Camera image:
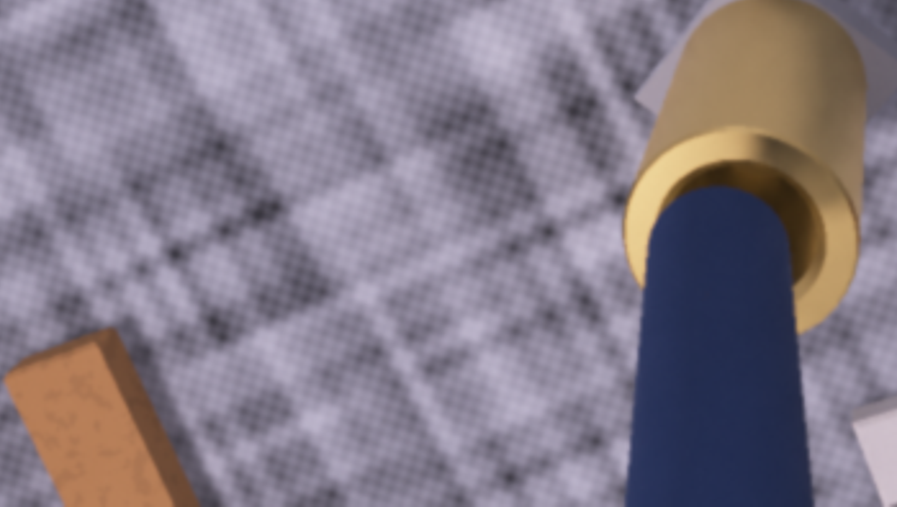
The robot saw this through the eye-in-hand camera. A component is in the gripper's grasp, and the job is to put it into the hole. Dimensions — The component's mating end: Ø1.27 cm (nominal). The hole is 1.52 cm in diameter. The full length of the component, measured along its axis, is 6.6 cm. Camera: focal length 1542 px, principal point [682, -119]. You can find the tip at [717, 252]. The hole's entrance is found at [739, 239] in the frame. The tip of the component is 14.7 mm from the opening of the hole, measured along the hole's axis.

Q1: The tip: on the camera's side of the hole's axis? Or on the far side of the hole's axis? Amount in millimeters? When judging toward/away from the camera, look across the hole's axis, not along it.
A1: camera's side, 6.0 mm
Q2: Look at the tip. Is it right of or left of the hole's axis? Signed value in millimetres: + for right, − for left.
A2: -1.8
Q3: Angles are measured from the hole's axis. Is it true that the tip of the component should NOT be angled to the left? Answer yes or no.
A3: yes
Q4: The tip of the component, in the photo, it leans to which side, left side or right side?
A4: left
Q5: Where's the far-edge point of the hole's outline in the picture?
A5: [725, 306]
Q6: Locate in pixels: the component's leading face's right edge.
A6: [787, 264]
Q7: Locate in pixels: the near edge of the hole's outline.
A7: [754, 171]
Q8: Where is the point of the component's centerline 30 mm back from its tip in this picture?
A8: [719, 459]
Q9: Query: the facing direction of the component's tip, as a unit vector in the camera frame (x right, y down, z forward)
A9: [0.02, -0.25, 0.97]
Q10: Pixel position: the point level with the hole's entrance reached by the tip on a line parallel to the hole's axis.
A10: [734, 181]
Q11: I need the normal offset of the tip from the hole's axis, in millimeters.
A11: 6.3 mm
